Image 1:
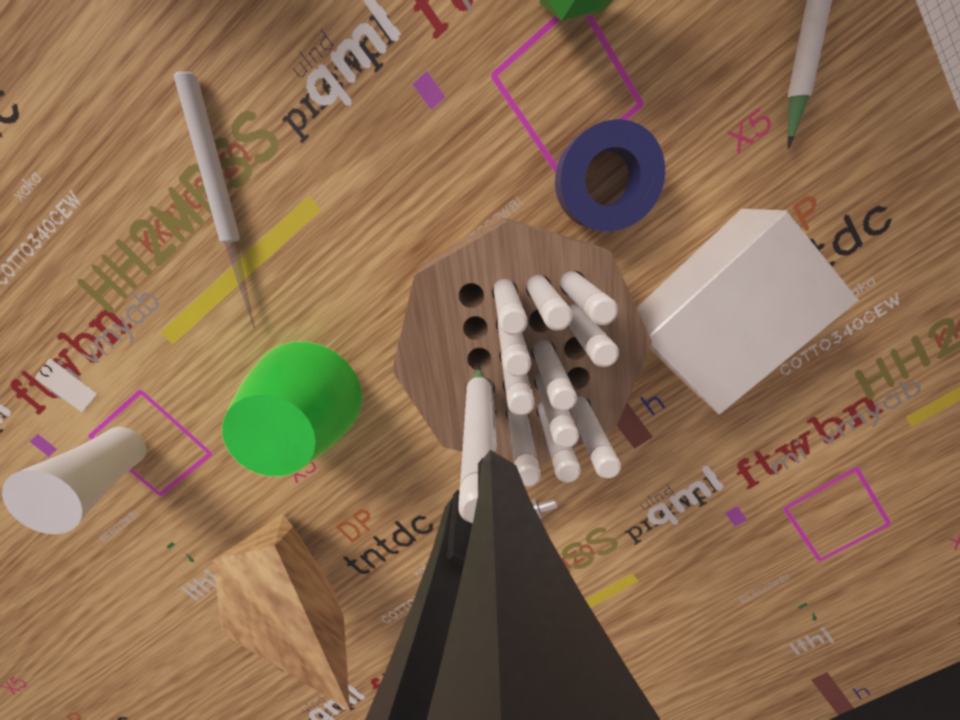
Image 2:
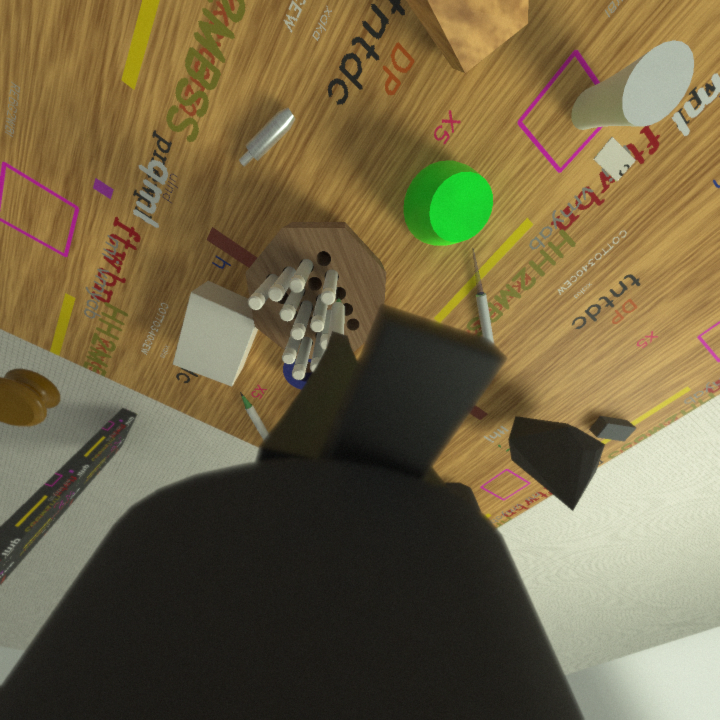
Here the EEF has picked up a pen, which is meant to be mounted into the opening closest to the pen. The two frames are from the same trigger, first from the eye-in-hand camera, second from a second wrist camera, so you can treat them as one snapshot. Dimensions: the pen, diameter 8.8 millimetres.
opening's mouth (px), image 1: [479, 359]
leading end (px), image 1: [479, 368]
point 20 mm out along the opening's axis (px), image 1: [479, 375]
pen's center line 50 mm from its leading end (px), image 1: [478, 425]
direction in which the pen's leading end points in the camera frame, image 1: [0.00, -0.33, 0.94]
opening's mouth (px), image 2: [339, 293]
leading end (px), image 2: [338, 298]
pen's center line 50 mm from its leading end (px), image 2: [336, 325]
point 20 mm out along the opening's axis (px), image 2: [338, 302]
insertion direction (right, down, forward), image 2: [-0.01, -0.50, 0.87]
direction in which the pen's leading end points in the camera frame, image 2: [-0.01, -0.50, 0.87]
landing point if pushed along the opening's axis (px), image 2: [339, 293]
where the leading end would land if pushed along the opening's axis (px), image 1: [479, 359]

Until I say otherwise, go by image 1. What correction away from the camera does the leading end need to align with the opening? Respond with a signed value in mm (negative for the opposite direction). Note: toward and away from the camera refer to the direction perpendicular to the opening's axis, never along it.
-0.2
